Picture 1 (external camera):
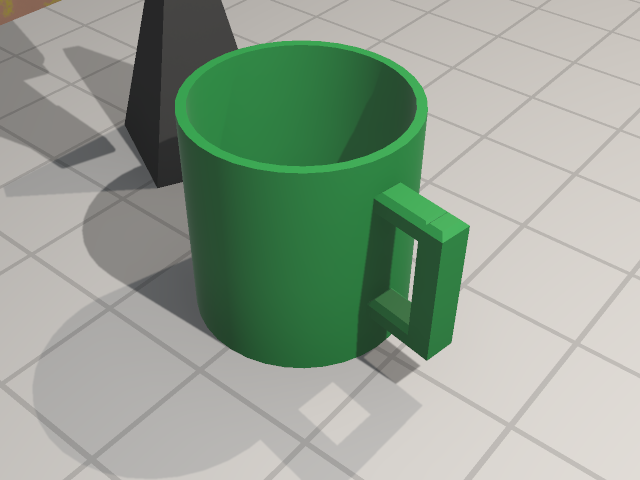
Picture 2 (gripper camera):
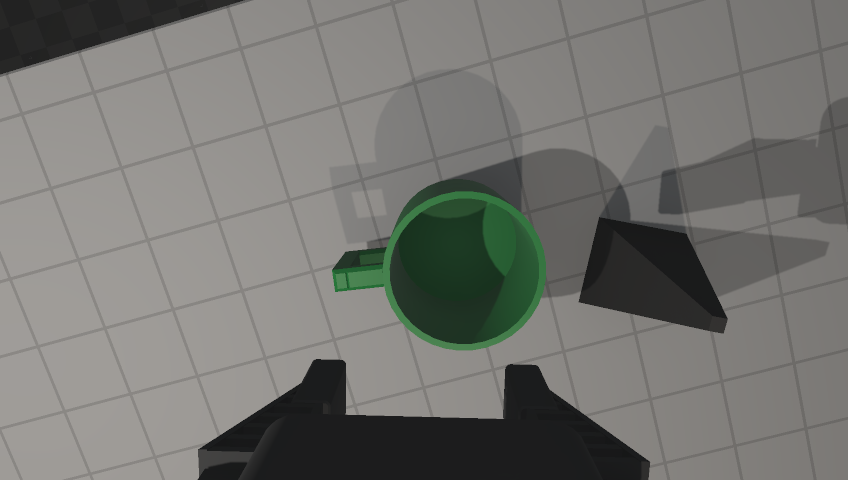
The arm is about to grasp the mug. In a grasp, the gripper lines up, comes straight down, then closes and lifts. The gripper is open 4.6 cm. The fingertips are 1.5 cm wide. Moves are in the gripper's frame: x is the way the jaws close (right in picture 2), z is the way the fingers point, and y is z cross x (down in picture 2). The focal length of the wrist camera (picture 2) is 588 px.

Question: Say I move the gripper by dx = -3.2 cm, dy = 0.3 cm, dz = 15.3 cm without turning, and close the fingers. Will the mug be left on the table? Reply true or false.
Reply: false
